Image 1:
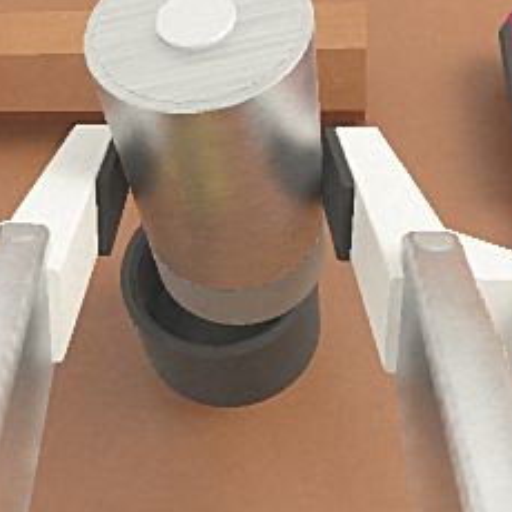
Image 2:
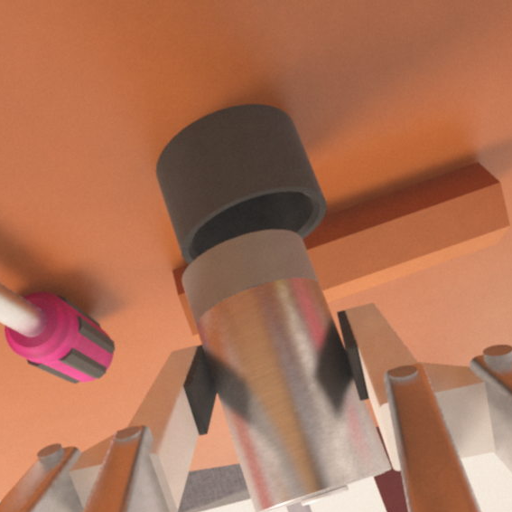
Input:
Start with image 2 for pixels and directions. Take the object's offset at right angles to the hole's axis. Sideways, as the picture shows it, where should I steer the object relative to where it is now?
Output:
Further right
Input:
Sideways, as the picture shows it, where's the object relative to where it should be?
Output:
Too far left
